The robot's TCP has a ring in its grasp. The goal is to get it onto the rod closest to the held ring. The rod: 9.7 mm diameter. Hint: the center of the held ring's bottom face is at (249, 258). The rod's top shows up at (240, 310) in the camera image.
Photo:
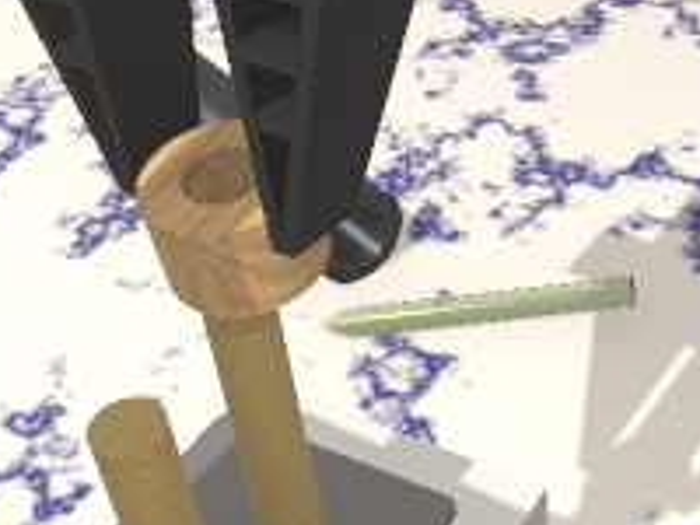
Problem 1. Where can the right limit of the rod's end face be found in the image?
(277, 302)
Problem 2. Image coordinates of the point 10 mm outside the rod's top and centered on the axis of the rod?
(225, 250)
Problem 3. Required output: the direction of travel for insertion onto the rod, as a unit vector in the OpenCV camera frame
[0.07, 0.73, 0.68]
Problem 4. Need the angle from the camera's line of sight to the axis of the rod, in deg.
50
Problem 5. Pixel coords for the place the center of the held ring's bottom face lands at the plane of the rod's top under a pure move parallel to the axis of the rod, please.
(261, 312)
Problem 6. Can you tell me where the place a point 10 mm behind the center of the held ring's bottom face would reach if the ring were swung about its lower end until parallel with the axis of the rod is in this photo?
(234, 193)
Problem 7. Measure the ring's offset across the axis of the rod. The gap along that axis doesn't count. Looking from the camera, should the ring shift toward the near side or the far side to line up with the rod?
Far side
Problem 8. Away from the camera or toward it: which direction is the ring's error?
Toward the camera.
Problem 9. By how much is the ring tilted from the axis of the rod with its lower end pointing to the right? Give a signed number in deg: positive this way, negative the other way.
4
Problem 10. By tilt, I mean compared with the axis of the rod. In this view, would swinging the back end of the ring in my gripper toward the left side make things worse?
Yes
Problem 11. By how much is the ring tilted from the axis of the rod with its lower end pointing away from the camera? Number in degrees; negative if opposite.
4
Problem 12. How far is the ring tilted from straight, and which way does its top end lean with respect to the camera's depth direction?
4 degrees, top end toward the camera
